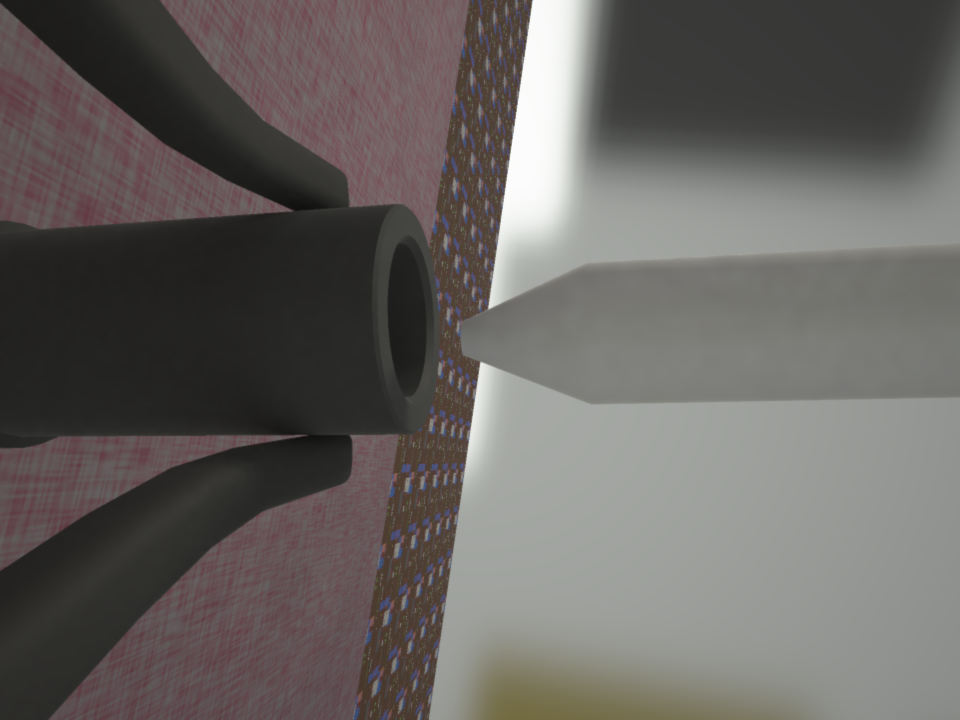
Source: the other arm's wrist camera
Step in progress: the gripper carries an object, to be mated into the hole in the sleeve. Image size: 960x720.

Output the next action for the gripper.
Shift the object 2 mm toward the top of the picture and 3 mm to the far side. Then guide it straight in.
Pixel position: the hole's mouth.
(414, 320)
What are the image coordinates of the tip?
(463, 338)
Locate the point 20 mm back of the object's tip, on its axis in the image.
(642, 331)
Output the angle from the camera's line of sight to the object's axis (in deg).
79.9
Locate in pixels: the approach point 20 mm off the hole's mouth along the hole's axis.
(581, 314)
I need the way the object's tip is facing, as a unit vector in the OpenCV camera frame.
[-0.99, 0.03, 0.15]
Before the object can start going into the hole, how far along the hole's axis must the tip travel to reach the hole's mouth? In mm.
7 mm
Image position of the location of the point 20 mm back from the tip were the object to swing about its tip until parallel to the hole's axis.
(642, 332)
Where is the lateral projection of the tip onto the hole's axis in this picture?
(467, 318)
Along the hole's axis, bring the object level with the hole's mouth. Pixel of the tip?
(408, 340)
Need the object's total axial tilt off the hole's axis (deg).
0.8
